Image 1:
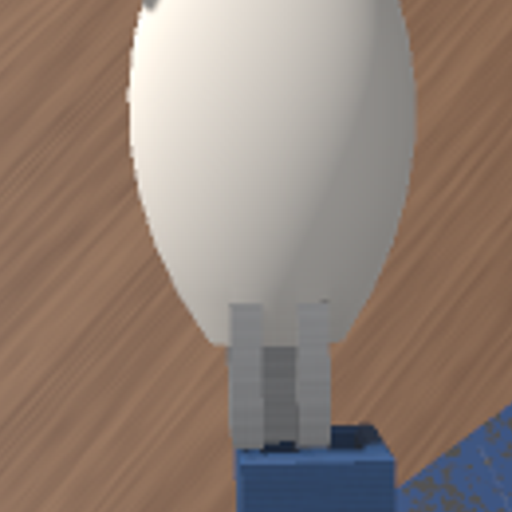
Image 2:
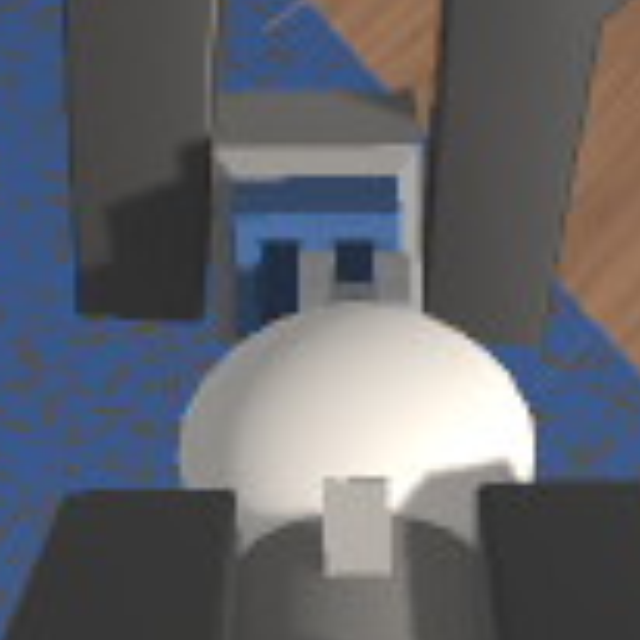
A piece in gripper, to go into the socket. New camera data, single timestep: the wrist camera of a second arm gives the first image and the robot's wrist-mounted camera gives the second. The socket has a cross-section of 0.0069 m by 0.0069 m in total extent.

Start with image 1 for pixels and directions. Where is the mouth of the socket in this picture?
x=311, y=440
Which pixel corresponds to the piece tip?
x=278, y=438
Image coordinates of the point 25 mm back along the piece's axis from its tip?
x=272, y=68
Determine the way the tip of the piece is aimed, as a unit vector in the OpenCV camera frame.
[0.01, 0.97, 0.26]
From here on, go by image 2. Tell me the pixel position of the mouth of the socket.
x=317, y=296
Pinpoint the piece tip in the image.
x=354, y=300
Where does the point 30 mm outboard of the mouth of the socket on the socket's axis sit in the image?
x=313, y=501
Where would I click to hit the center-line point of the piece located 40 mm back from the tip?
x=358, y=594
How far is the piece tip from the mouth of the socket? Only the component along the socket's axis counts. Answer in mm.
0.2 mm
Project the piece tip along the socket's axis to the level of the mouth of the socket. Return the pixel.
x=354, y=299
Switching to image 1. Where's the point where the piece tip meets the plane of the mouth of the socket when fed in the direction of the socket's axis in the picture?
x=278, y=440
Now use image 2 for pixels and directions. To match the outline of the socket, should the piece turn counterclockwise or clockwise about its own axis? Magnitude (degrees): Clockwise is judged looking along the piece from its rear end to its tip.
0°
